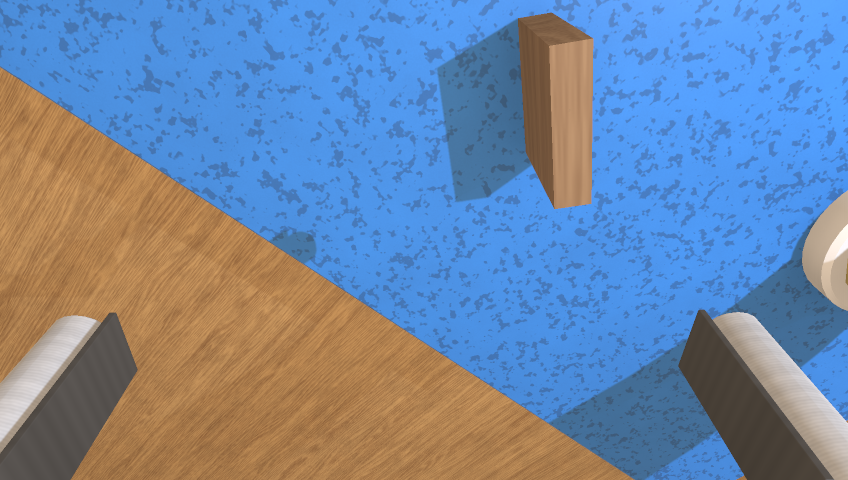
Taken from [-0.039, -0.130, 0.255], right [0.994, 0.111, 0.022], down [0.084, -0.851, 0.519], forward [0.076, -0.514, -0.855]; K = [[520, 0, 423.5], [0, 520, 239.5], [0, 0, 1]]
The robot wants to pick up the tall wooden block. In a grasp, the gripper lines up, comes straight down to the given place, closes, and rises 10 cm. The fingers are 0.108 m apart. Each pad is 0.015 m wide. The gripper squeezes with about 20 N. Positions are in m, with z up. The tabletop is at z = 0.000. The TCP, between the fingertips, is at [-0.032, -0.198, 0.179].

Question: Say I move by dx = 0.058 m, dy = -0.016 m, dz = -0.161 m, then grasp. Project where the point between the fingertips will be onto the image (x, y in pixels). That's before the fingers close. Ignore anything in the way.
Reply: [527, 145]

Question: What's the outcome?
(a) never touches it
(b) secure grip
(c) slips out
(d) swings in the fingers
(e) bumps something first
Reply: b

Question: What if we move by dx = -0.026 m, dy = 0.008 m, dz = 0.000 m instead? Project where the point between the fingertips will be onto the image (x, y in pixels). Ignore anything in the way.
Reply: [270, 298]

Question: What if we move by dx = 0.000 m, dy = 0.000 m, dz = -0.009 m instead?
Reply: [411, 310]

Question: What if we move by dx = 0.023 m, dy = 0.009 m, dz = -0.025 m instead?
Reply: [514, 241]

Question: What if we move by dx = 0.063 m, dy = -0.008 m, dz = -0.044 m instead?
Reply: [630, 272]
